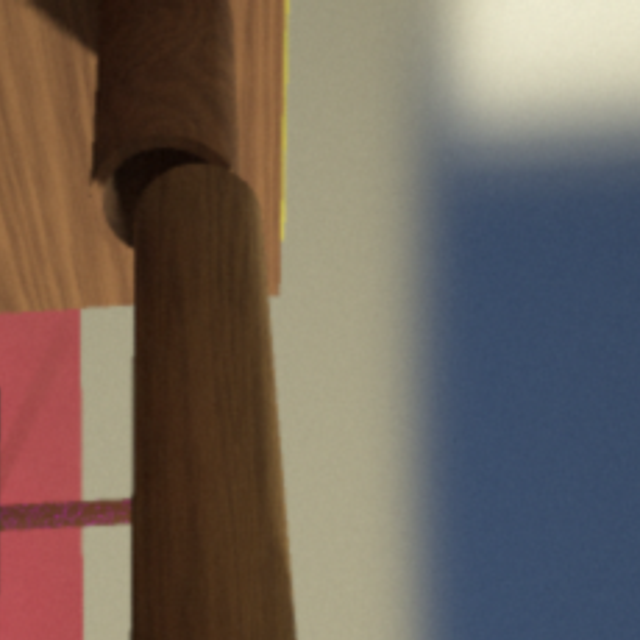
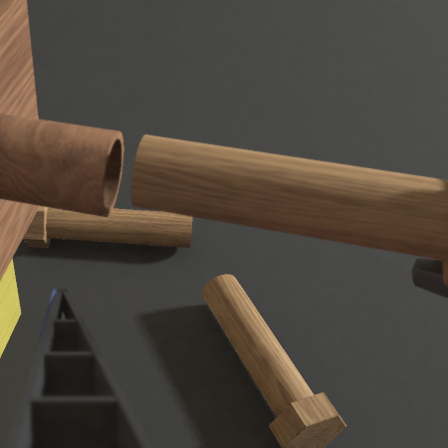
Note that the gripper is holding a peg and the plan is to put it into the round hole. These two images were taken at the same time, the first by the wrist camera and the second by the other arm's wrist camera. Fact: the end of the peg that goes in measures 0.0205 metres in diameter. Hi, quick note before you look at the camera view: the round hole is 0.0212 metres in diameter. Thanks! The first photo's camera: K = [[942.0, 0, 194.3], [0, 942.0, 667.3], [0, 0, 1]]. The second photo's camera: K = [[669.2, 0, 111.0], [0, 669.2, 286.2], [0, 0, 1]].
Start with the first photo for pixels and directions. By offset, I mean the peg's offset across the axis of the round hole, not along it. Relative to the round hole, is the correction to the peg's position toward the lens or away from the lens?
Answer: Away from the lens

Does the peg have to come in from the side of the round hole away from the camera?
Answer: No

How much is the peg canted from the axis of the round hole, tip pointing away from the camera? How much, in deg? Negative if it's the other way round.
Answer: 1

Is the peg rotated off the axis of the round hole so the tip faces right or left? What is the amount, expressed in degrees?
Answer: left, 1 degree
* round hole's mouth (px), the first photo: [166, 206]
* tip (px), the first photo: [198, 223]
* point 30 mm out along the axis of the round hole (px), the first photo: [165, 339]
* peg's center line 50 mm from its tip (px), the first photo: [207, 471]
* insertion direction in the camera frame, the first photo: [-0.01, -0.90, 0.44]
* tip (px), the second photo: [140, 171]
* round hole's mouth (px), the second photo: [113, 174]
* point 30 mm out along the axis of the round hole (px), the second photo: [213, 190]
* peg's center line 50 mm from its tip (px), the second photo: [319, 200]
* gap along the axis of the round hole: 0.0089 m
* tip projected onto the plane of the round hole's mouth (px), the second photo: [110, 166]
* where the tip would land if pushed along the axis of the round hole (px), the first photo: [197, 185]
